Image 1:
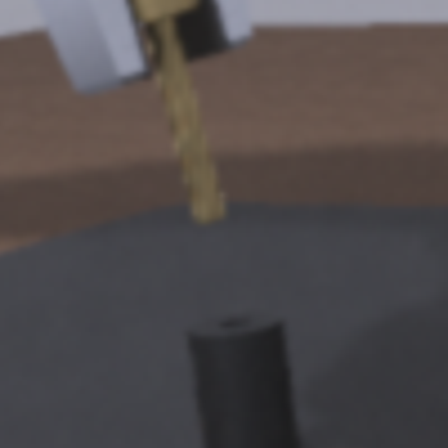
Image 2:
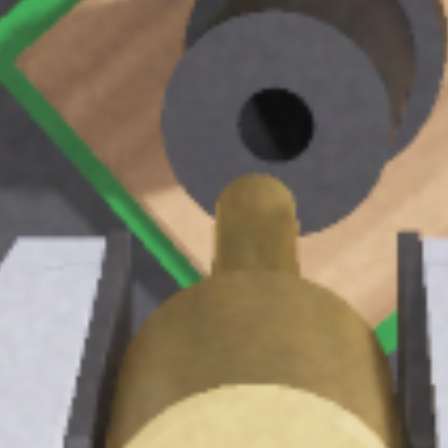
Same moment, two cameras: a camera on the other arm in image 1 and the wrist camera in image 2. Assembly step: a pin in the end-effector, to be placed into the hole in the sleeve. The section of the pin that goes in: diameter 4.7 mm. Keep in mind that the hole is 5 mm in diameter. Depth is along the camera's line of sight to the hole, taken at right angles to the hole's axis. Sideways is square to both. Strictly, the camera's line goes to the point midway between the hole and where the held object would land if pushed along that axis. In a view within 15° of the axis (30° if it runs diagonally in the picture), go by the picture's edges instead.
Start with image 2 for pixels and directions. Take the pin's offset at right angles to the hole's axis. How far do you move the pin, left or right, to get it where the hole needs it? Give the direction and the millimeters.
1 mm left
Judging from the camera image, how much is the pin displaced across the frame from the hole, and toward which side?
1 mm toward the right
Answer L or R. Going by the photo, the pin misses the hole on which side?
R
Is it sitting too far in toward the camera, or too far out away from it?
Too far out away from it
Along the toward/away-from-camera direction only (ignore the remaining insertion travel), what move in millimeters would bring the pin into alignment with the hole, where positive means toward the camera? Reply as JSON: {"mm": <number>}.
{"mm": 1}
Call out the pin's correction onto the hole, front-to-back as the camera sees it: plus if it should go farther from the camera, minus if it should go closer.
-1 mm
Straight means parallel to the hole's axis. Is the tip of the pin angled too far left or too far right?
Too far left
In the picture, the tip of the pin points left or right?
left
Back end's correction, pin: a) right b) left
b
